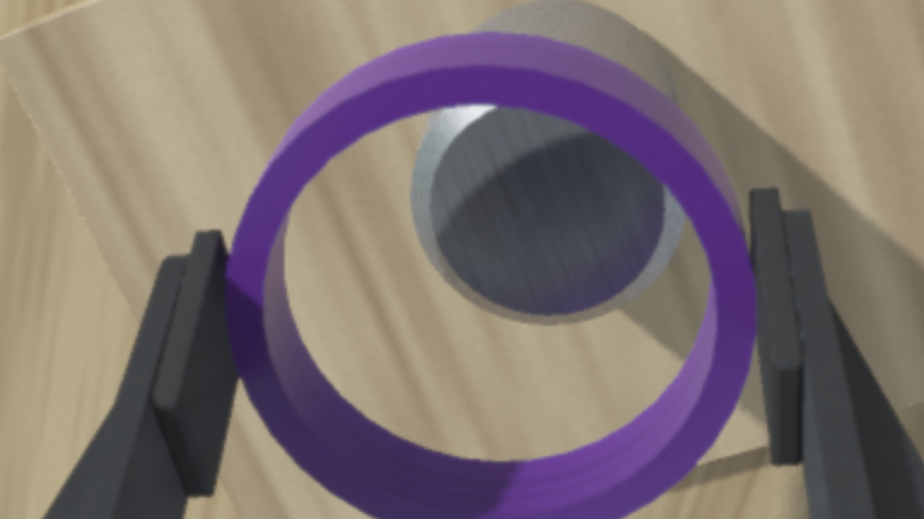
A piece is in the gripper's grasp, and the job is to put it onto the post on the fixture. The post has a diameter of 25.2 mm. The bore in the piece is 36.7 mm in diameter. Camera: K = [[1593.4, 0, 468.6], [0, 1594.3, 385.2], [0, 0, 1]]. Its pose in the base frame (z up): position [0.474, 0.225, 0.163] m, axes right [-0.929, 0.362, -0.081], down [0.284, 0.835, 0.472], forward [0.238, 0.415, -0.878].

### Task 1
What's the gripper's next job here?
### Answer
It's lined up and straight, so guide it straight on.

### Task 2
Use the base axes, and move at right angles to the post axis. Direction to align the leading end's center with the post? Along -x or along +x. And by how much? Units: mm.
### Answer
-x, 5 mm

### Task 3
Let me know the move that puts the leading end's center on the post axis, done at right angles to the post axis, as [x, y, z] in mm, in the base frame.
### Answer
[-4.8, -1.1, 0.0]

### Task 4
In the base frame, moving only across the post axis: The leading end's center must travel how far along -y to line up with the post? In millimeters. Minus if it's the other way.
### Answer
1

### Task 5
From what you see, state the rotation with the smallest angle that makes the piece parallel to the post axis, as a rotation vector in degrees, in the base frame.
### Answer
[0, 0, 0]
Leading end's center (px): (495, 277)
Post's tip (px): (546, 209)
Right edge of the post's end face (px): (663, 224)
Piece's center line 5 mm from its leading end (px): (491, 302)
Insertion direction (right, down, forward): [0.08, -0.47, 0.88]

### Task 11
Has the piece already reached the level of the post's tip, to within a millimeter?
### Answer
No
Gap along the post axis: 9 mm
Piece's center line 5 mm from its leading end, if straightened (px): (491, 302)
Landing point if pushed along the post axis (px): (501, 236)
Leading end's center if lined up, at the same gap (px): (542, 249)
